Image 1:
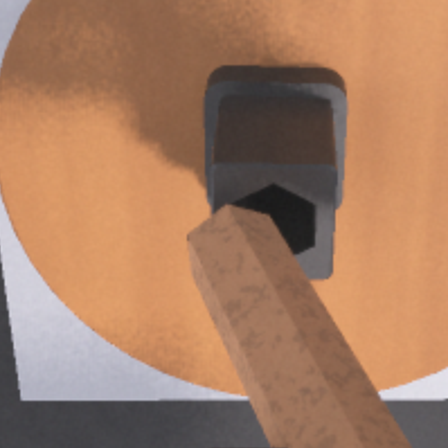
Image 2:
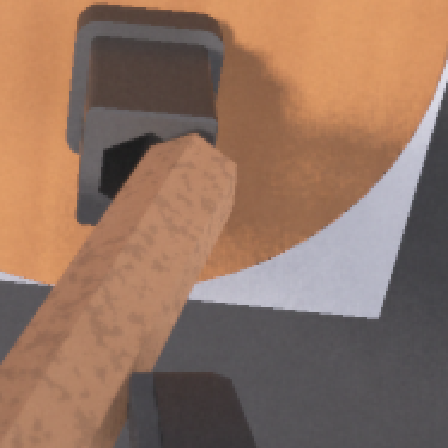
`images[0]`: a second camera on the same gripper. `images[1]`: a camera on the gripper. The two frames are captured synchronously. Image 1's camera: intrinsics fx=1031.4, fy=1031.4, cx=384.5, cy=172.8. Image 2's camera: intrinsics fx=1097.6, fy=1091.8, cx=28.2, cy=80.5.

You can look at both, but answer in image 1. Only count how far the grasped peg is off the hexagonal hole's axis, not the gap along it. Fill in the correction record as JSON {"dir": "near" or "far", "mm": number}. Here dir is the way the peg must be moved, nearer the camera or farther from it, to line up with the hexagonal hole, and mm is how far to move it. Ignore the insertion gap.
{"dir": "near", "mm": 1.8}

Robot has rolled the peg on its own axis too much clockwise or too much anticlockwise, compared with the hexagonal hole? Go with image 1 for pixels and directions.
anticlockwise

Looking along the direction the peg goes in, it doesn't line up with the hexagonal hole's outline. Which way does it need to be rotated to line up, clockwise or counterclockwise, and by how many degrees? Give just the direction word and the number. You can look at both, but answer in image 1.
clockwise 4

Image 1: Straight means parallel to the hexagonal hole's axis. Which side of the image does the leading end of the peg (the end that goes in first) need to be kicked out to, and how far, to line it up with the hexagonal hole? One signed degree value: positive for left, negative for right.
-19°

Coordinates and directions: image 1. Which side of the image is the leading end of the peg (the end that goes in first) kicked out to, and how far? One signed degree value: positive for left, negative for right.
19°

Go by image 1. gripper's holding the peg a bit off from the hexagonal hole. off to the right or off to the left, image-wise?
to the left
